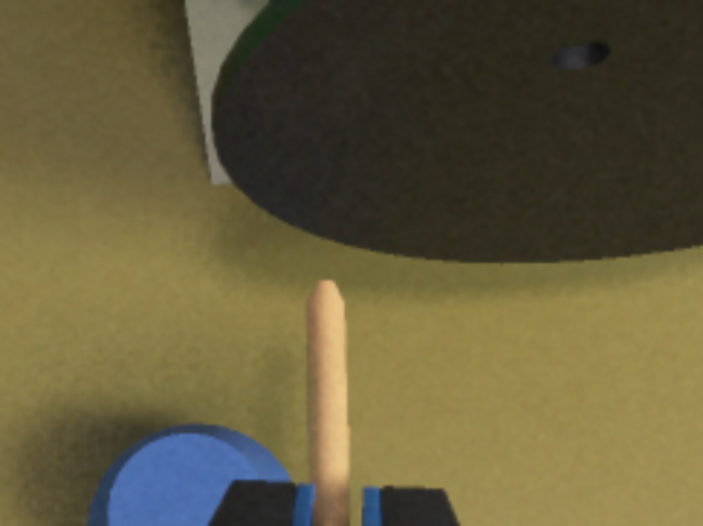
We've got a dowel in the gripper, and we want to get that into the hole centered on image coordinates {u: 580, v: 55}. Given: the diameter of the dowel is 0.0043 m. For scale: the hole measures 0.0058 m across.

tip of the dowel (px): (324,284)
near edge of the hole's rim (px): (582,42)
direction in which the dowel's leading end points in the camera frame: [-0.03, -0.90, 0.44]
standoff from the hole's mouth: 11.7 mm
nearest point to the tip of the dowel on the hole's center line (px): (598,168)
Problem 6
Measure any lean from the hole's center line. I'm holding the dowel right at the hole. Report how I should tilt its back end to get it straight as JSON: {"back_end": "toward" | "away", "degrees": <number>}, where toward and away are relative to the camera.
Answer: {"back_end": "away", "degrees": 9.8}
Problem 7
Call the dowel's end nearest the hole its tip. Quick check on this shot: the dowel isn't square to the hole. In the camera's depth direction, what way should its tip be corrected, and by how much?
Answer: Toward the camera, 9.8°
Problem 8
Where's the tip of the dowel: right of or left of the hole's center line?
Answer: left
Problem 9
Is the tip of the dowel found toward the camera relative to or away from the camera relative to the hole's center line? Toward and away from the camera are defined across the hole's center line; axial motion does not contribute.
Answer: away
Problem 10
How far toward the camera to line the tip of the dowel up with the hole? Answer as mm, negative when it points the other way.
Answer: 25.2
